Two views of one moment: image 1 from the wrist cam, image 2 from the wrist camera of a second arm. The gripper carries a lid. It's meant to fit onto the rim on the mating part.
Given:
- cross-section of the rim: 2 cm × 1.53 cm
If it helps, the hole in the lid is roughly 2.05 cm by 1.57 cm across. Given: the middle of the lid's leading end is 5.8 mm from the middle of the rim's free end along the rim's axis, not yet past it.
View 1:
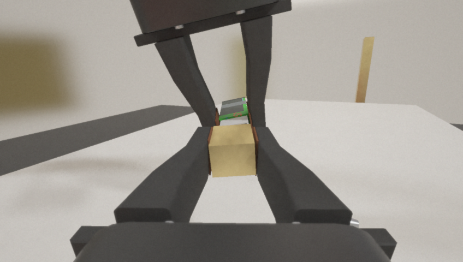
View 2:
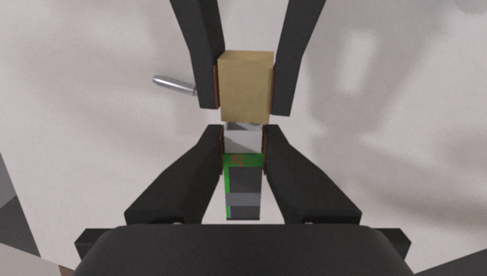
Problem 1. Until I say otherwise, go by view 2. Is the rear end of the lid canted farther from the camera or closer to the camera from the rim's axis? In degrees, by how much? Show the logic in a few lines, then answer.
If it were straight, the lid would be seen about 63° from end-on
It's seen about 63° from end-on
Its rear end leans 63 - 63 = 0°
Final answer: 0 degrees

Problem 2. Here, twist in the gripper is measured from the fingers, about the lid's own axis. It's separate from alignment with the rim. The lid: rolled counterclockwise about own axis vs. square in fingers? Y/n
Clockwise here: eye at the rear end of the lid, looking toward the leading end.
yes

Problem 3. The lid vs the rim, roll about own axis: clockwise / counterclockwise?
clockwise

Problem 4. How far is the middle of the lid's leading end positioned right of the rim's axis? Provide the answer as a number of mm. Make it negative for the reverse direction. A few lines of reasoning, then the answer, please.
Leading end at (247, 114), rim at (243, 124)
Gap along the axis ≈ 5.8 mm
Pushed straight on, it lands at (246, 124)
Its miss has a component of 3.9 px right
Scale that way ≈ 1.82 px/mm
Offset = 3.9 / 1.82 = 2.1 mm
Final answer: 2.1
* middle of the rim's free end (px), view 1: (236, 134)
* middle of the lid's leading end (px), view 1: (232, 138)
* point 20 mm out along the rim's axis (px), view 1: (236, 147)
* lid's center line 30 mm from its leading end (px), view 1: (232, 160)
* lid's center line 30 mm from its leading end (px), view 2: (247, 56)
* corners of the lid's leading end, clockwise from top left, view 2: (228, 105), (270, 108), (268, 124), (221, 121)
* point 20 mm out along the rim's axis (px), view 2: (243, 89)
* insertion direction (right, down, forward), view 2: [0.00, 0.84, 0.54]
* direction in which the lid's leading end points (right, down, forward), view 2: [0.00, 0.84, 0.54]
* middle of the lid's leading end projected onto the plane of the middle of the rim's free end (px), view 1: (233, 135)
